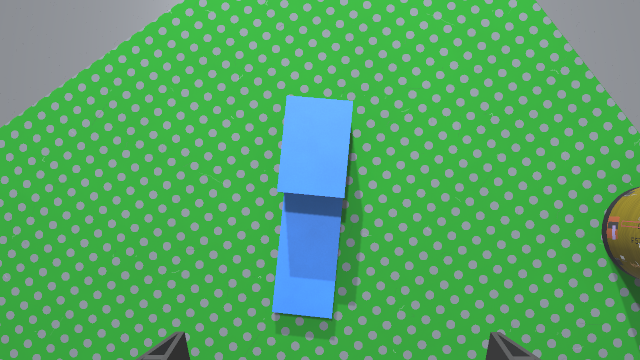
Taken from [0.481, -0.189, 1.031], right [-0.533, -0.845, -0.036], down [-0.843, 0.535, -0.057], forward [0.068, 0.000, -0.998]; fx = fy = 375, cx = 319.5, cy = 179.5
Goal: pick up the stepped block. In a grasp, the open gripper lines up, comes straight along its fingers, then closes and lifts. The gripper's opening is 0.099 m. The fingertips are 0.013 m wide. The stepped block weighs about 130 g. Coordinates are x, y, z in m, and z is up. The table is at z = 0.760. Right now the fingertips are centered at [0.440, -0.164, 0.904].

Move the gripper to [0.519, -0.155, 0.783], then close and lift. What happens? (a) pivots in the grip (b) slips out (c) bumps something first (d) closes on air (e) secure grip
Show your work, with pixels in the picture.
Open fingertips: [186, 182] and [333, 180]
Their height above the table: 0.023 m
Way in: a finger hits the stepped block at [338, 197].
Answer: c

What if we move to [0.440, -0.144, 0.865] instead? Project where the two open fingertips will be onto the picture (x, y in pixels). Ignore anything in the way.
[183, 337] and [410, 337]

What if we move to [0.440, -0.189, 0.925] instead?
[232, 329] and [597, 330]

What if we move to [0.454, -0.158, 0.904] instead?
[151, 318] and [447, 318]

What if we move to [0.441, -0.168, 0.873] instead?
[222, 312] and [462, 312]
